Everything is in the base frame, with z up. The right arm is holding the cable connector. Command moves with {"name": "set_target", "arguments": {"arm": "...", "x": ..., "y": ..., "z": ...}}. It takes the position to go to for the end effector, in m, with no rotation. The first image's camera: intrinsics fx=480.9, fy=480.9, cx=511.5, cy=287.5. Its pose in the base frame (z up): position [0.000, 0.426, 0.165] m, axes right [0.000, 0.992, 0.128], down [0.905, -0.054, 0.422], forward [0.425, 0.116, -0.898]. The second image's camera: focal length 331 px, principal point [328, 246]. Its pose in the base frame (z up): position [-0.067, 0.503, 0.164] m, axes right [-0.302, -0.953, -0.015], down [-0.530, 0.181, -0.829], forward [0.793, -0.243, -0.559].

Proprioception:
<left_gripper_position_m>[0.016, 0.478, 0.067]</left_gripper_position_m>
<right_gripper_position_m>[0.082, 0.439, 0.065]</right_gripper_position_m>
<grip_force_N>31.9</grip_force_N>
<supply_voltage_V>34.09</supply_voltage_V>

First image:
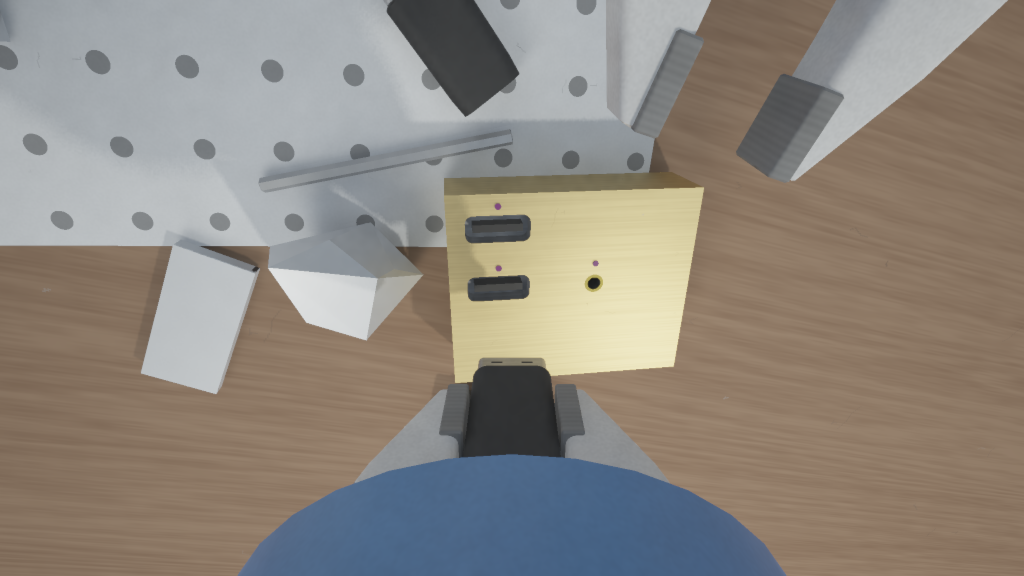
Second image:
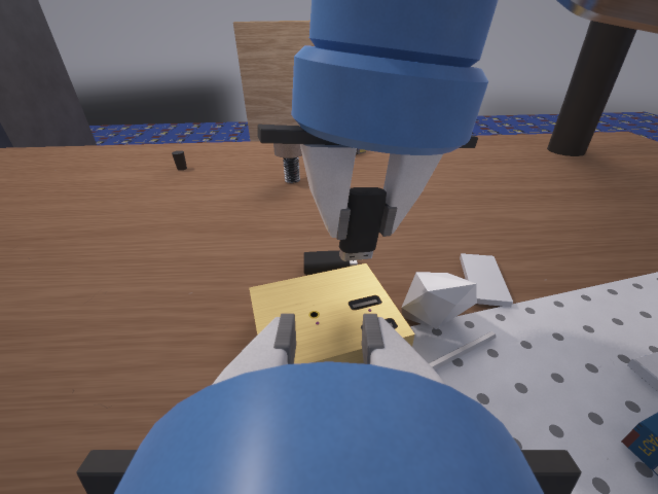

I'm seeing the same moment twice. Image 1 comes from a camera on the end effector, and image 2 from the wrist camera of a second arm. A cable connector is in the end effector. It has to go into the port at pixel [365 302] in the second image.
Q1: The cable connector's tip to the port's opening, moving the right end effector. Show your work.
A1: Now at [0.082, 0.439, 0.065]
Move by [-0.014, -0.001, -0.024]
x: 0.082 - 0.014 = 0.068
y: 0.439 - 0.001 = 0.438
z: 0.065 - 0.024 = 0.041
Answer: {"name": "set_target", "arguments": {"arm": "right", "x": 0.068, "y": 0.438, "z": 0.041}}

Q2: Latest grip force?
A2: 31.9 N

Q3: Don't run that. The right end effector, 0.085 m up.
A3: {"name": "set_target", "arguments": {"arm": "right", "x": 0.082, "y": 0.439, "z": 0.150}}
